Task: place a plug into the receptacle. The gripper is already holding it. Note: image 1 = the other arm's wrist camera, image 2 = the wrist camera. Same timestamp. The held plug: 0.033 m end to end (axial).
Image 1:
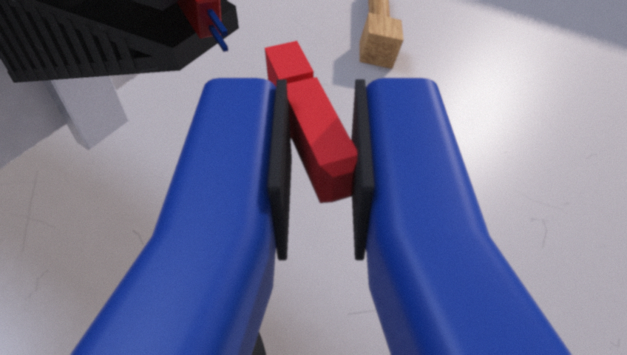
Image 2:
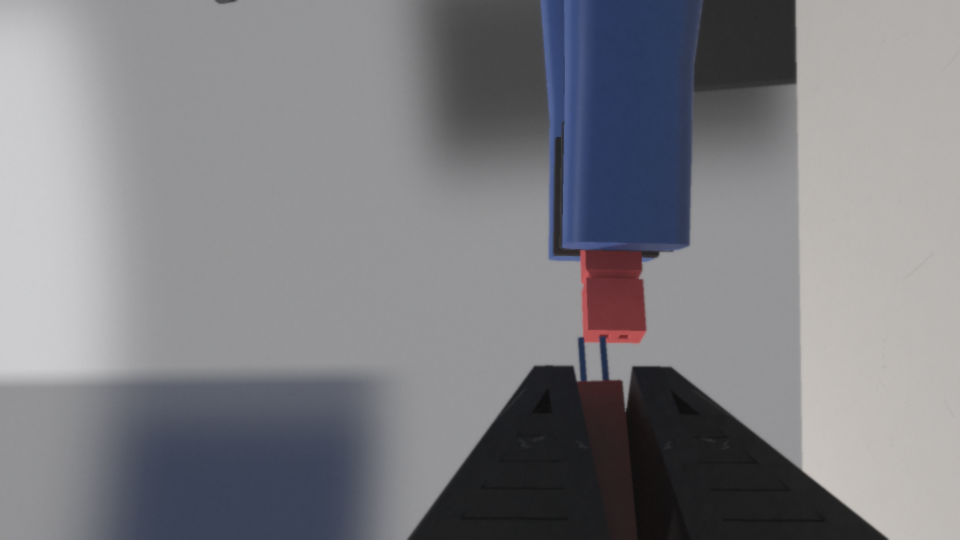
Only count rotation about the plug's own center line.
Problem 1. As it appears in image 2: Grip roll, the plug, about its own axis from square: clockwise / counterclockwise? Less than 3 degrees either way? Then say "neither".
Counterclockwise

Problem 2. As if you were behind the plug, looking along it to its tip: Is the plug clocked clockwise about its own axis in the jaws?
No

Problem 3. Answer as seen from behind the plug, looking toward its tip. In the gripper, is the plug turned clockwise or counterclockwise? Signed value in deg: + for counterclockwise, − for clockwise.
6
